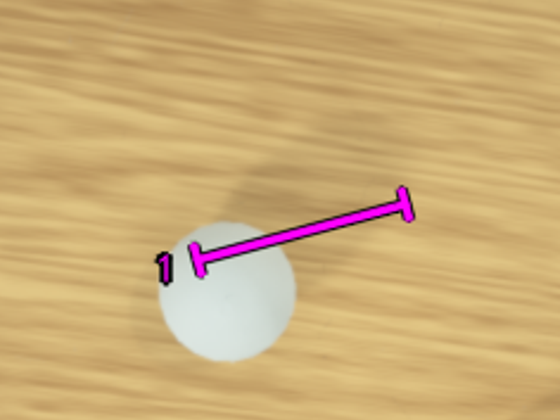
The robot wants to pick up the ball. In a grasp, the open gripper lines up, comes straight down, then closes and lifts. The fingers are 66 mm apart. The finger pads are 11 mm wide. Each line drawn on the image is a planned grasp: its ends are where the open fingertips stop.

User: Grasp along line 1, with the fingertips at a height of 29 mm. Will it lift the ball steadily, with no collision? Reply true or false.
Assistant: false
